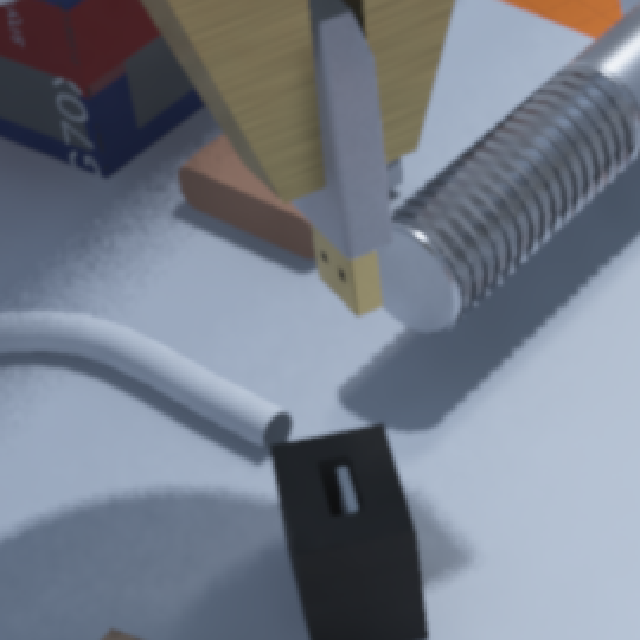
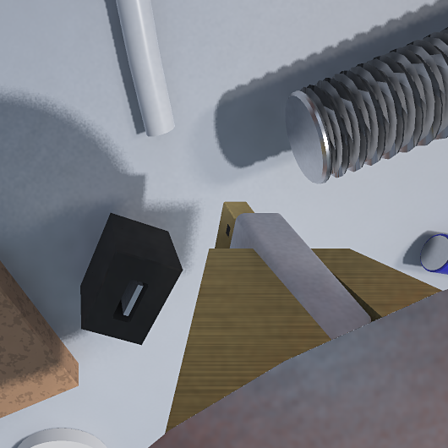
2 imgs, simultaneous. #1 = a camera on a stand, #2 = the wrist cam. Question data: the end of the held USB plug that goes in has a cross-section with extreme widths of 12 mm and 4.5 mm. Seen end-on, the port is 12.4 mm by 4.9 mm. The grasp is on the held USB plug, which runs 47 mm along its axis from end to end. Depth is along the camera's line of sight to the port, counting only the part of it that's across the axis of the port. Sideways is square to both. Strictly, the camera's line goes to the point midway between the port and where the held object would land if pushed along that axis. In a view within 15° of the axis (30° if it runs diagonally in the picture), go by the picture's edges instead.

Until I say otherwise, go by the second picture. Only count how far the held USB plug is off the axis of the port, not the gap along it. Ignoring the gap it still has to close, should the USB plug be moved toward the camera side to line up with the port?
No
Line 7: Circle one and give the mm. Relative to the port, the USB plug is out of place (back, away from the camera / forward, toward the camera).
Forward, toward the camera, 16 mm
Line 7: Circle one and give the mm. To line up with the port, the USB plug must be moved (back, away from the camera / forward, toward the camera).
Back, away from the camera, 16 mm
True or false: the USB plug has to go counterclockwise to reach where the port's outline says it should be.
False.
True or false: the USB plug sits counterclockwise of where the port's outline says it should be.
True.
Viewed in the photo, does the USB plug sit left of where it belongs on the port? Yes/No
No
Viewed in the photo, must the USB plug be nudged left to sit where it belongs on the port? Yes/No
Yes
